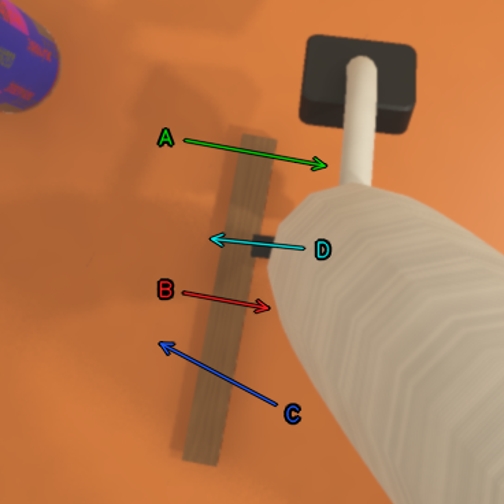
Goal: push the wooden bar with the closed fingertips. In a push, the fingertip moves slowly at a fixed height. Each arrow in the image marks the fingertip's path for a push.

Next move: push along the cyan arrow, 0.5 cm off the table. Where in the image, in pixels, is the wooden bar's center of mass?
[230, 297]

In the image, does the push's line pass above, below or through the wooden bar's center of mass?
Above it

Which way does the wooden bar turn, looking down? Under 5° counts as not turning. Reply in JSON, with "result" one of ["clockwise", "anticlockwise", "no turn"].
{"result": "anticlockwise"}
